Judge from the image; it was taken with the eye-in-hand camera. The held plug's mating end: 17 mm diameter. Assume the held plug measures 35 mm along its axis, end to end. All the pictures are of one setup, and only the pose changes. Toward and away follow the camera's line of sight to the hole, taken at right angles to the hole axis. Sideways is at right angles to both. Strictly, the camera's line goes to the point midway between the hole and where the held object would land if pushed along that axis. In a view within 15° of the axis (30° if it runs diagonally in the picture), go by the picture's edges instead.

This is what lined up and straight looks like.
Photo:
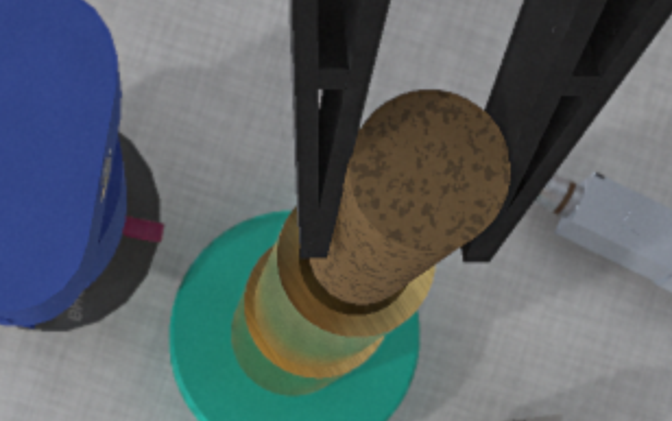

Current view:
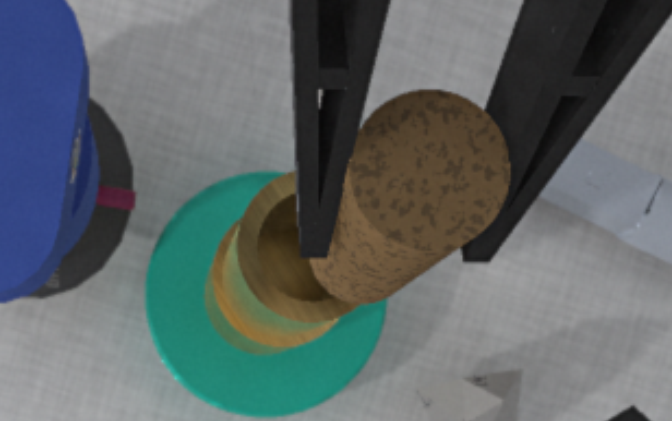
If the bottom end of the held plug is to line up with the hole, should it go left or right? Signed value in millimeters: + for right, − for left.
-5.5
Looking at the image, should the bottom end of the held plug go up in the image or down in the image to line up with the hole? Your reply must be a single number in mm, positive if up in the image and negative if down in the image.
2.7
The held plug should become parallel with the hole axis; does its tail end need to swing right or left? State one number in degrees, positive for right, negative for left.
0.2
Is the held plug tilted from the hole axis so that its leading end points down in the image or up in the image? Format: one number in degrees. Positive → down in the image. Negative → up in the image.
5.5

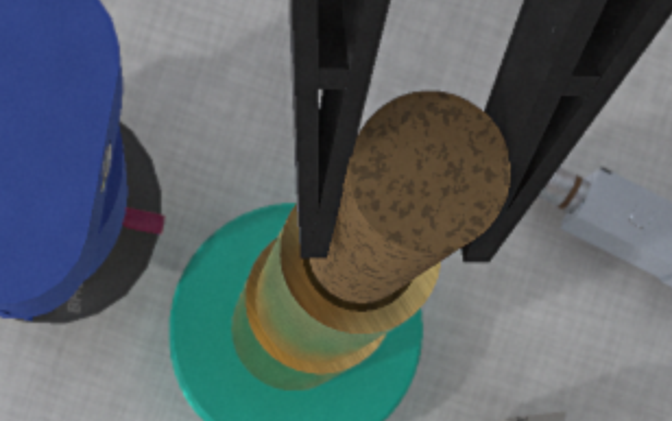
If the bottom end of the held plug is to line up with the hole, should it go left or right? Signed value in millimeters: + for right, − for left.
0.2
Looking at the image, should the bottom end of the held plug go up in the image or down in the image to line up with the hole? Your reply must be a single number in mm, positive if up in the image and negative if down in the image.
-0.1
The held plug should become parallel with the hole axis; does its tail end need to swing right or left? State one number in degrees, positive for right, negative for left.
0.0
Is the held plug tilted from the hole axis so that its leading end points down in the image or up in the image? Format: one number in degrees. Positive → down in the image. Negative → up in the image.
0.0

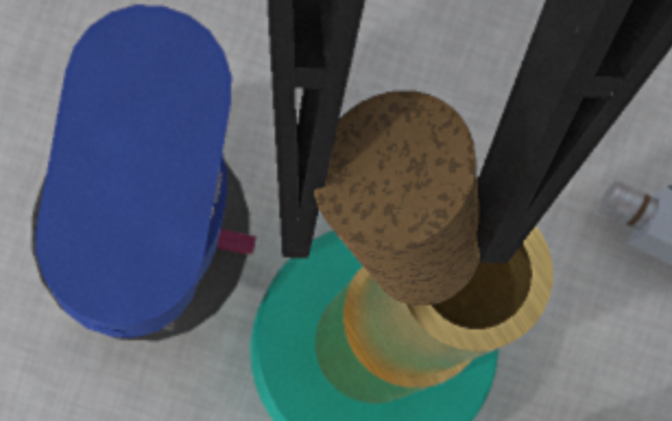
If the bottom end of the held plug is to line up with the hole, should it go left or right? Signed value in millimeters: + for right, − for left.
11.3
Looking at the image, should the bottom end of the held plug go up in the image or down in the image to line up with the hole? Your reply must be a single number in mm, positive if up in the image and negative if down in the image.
-0.8
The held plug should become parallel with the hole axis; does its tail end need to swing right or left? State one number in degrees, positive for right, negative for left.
21.4
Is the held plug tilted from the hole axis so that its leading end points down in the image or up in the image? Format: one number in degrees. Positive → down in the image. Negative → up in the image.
1.4

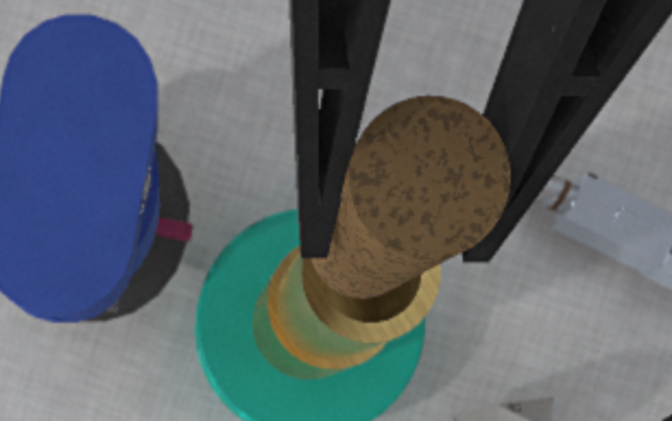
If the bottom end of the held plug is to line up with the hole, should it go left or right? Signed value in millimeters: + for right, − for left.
6.7
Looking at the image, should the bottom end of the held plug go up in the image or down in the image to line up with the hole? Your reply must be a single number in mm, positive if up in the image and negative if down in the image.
0.3
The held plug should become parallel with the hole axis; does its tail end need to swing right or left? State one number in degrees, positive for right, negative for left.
0.0
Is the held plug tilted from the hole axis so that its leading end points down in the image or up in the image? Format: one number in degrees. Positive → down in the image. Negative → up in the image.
0.0

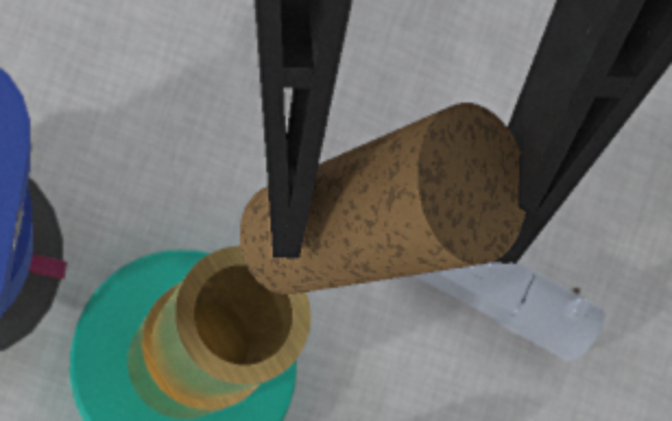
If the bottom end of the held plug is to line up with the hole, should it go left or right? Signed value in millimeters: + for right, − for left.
0.2
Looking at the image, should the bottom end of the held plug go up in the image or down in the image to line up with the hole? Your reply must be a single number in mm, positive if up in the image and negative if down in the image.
-6.1
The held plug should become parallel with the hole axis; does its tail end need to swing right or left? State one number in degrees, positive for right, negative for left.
-22.6
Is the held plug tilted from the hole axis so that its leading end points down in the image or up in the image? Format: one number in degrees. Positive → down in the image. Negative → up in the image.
-2.2

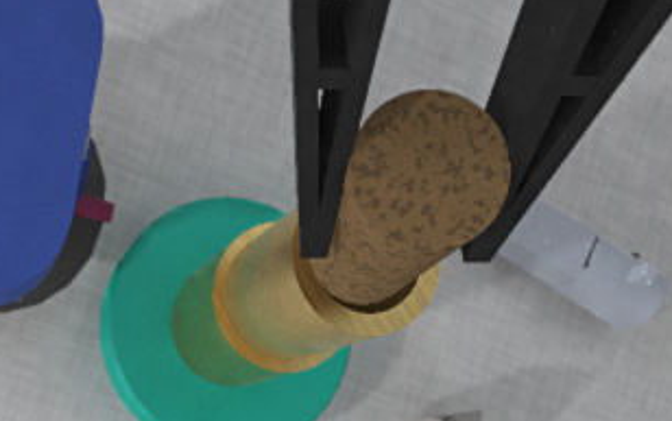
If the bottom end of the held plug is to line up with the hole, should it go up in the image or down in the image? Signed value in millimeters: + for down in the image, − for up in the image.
1.0
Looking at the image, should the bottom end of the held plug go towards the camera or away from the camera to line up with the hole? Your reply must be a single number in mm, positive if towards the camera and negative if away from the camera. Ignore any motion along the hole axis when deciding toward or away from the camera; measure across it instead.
-1.6
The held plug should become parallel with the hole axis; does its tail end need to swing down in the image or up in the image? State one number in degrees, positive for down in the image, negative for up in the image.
7.2
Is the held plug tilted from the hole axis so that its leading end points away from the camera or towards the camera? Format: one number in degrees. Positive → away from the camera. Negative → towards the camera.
10.6

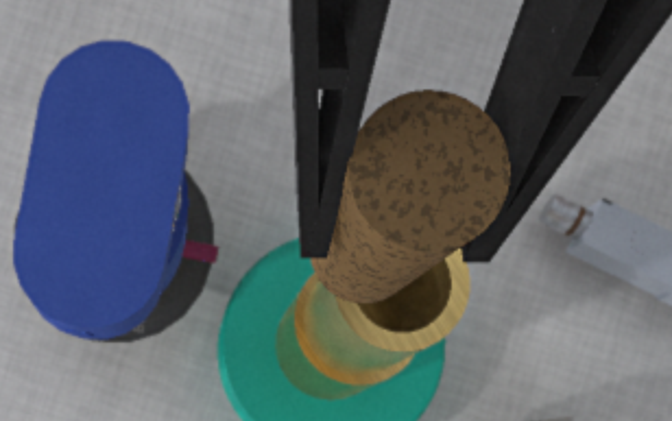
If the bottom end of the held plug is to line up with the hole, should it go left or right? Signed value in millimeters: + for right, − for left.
12.9
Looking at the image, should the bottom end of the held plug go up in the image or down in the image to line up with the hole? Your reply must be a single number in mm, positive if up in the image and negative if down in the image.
1.1
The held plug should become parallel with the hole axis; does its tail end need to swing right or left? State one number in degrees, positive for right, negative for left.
0.3
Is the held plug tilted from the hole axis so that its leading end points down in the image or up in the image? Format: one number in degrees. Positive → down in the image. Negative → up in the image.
-0.3
